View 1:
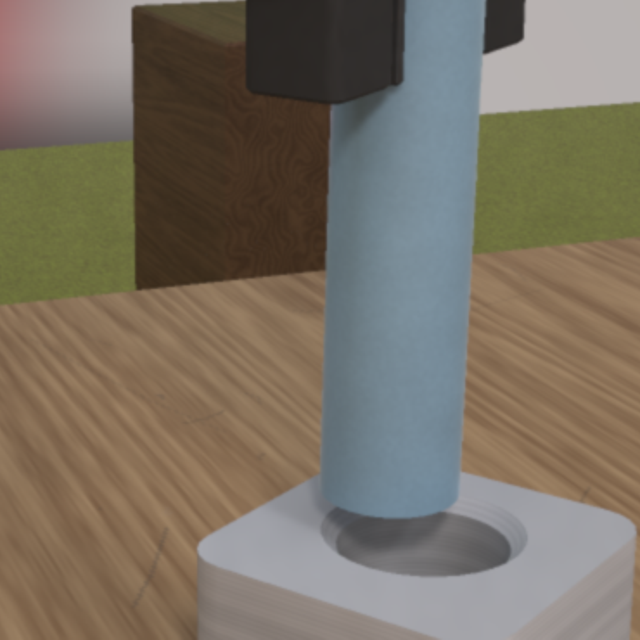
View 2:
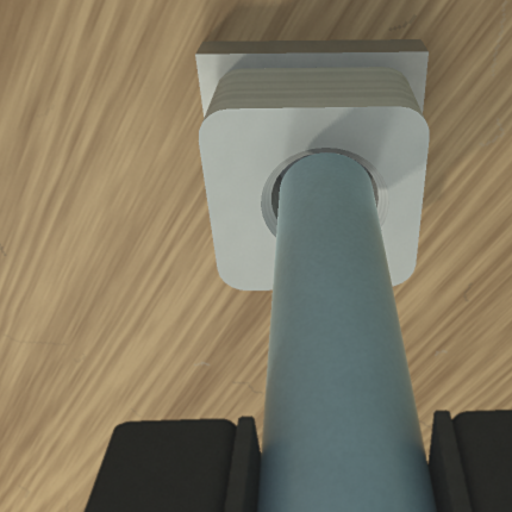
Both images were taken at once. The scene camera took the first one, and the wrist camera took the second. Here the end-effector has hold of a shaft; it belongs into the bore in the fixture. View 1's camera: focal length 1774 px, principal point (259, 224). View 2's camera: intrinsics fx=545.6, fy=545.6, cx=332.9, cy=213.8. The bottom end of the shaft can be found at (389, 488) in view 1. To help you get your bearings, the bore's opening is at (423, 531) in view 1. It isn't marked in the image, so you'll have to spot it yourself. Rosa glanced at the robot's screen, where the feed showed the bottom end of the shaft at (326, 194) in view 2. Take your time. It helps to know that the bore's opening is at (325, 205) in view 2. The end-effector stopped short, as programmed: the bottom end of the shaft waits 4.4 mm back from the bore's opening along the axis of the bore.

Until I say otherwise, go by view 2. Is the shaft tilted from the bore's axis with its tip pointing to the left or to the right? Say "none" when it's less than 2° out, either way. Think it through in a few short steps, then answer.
Tip at (326, 194)
50 mm back along its center line: (340, 416)
If it were straight, that would be at (338, 412)
The difference has a component of 1.6 px to the right
At about 8.41 px/mm, that's 1.6 / 8.41 = 0.2 mm
Its rear end leans asin(0.2 / 50) = 0° that way
=> none

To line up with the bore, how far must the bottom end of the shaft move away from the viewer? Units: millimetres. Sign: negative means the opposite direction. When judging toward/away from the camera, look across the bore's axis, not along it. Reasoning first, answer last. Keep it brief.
View 2: tip at (326, 194), bore at (325, 205)
View 1: tip at (389, 488), bore at (423, 531)
Let g be the gap along the axis, d the offset away from view 2's camera, and s the offset to the right in view 2
s ≈ 0.3 mm
In view 2 it looks -2.2 mm out along the axis: 0.53 g + 0.85 d = -2.2
In view 1 it looks 5.2 mm out along the axis: 0.91 g - 0.19 d + 0.36 s = 5.2
Solving: g = 4.5 mm, d = -5.4 mm
=> 5.4

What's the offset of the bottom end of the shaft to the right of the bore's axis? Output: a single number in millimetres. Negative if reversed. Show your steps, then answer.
Tip at (326, 194), bore at (325, 205)
Gap along the axis ≈ 4.4 mm
Pushed straight in, it lands at (325, 182)
Its miss has a component of 1.6 px to the right
Scale that way ≈ 4.89 px/mm
Offset = 1.6 / 4.89 = 0.3 mm
=> 0.3

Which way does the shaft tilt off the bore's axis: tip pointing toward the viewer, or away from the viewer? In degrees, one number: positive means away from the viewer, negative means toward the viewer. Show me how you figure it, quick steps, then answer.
If it were straight, the shaft would be seen about 31° from end-on
It's seen about 32° from end-on
Its rear end leans 32 - 31 = 1° away from the viewer, so its tip points toward the viewer
=> -1
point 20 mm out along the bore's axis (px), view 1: (427, 384)
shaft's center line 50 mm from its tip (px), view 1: (404, 111)
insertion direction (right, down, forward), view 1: [0.00, 0.97, 0.25]
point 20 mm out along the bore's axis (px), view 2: (328, 265)
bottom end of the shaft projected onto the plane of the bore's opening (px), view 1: (388, 520)

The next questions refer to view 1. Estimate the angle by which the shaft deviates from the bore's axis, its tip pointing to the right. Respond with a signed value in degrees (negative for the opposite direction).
-1
